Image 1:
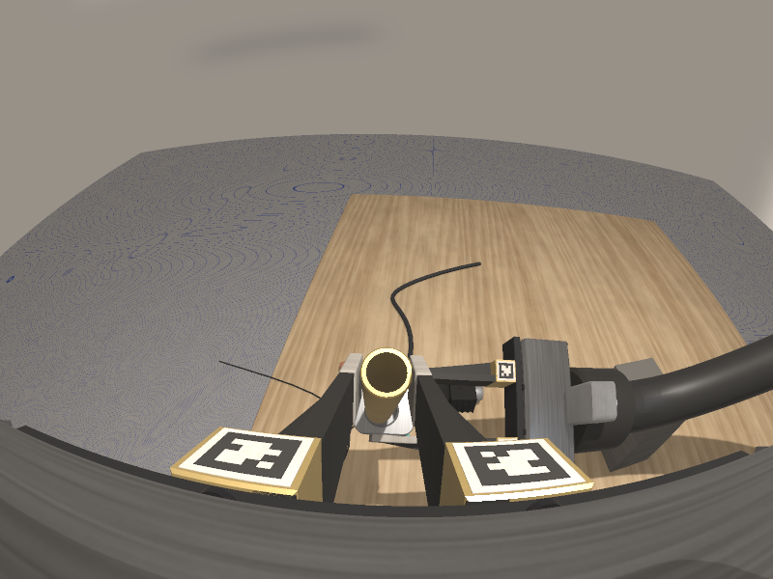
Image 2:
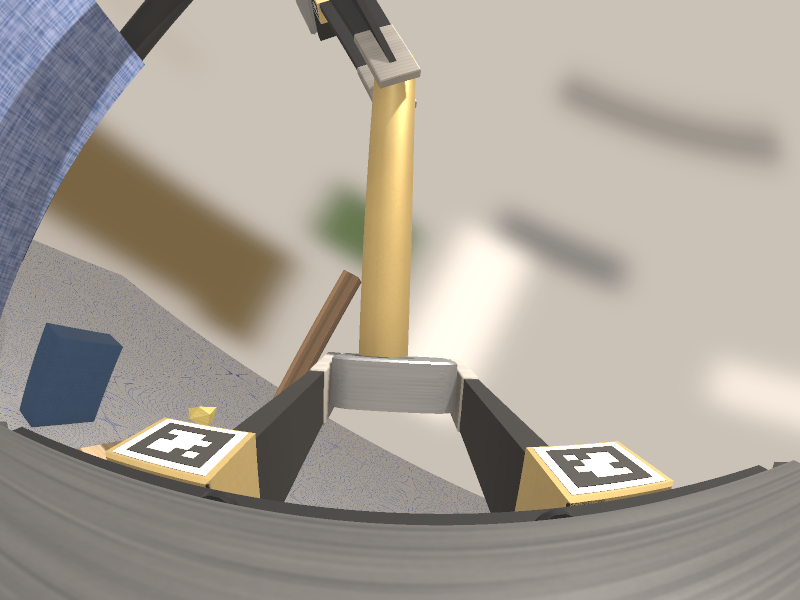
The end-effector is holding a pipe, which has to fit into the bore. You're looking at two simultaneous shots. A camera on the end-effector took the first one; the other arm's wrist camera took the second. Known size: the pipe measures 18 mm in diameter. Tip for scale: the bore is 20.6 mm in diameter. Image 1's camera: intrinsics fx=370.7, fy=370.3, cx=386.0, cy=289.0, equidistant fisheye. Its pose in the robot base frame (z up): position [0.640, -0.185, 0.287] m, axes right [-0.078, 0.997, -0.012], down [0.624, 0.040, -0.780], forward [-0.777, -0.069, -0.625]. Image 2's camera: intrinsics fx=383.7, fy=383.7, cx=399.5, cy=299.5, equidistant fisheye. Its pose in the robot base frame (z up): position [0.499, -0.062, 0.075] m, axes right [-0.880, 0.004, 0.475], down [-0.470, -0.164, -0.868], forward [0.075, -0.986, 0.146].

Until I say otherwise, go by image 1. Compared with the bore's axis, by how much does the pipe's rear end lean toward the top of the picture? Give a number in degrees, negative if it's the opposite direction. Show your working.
Tip at (378, 410)
50 mm back along its center line: (380, 401)
If it were straight, that would be at (377, 399)
The difference has a component of 1.9 px toward the bottom of the picture
At about 1.81 px/mm, that's 1.9 / 1.81 = 1.0 mm
Its rear end leans asin(1.0 / 50) = 1° that way, so its tip points toward the top of the picture
Answer: -1
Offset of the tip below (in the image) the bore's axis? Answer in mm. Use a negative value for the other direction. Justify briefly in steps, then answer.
Tip at (378, 410), bore at (381, 410)
Gap along the axis ≈ 0.5 mm
Pushed straight in, it lands at (378, 410)
Its miss has a component of 0.1 px toward the bottom of the picture
Scale that way ≈ 1.46 px/mm
Offset = 0.1 / 1.46 = 0.1 mm
Answer: 0.1
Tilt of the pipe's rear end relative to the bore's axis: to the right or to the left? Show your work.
Tip at (378, 410)
50 mm back along its center line: (380, 401)
If it were straight, that would be at (377, 399)
The difference has a component of 2.9 px to the right
At about 1.86 px/mm, that's 2.9 / 1.86 = 1.6 mm
Its rear end leans asin(1.6 / 50) = 2° that way, so its tip points to the left
Answer: right
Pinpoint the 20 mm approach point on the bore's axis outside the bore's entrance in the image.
(381, 406)
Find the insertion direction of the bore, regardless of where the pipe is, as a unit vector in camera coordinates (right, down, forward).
[-0.01, 0.43, 0.90]
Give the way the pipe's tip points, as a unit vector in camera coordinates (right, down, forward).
[-0.04, 0.41, 0.91]
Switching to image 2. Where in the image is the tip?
(383, 355)
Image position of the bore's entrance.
(383, 356)
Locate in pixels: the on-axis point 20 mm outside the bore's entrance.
(386, 301)
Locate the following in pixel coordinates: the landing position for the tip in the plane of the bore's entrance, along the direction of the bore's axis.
(383, 356)
